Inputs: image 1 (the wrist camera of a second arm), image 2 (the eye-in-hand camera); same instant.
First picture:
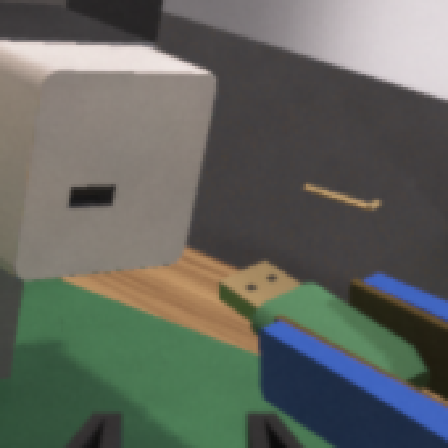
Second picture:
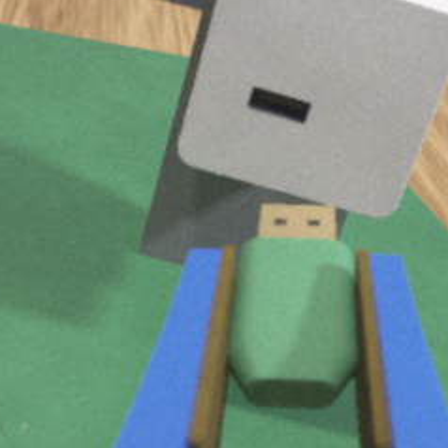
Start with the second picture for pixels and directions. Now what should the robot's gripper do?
Tilt the held USB drive's back end 4 deg towards the camera, pivoting on its tip. Roll it 16 deg clockwise, as seen from its back end. Move the held USB drive 4 mm left and 3 mm towards the camera. Then slide it straight in.
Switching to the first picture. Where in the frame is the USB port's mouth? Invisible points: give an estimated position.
(92, 196)
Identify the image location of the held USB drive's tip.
(241, 279)
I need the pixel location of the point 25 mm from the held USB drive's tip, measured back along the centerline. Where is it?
(331, 340)
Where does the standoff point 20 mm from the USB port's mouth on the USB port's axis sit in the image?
(150, 228)
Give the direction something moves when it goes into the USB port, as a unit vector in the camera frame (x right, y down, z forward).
[-0.64, -0.39, 0.66]
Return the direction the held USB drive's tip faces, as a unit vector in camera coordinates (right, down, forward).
[-0.63, -0.46, 0.63]
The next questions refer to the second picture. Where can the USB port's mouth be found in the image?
(279, 105)
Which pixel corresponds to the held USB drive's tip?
(297, 216)
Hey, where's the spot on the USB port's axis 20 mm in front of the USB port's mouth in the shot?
(277, 142)
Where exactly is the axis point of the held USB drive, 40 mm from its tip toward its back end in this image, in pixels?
(291, 375)
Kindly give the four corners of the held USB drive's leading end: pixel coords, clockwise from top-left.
(261, 203), (335, 205), (333, 229), (260, 226)
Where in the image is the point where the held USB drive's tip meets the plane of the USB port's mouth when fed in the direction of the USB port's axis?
(297, 122)
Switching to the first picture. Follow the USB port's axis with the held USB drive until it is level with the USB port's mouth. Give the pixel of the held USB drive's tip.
(107, 205)
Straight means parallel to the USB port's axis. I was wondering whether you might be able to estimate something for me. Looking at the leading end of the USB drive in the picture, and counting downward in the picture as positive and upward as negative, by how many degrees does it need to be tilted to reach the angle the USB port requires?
+4°
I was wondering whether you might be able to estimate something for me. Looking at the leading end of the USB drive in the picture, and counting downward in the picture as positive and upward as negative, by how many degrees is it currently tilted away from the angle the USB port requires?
-4°
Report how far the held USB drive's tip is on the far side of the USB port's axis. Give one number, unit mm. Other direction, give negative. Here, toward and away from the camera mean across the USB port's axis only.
5
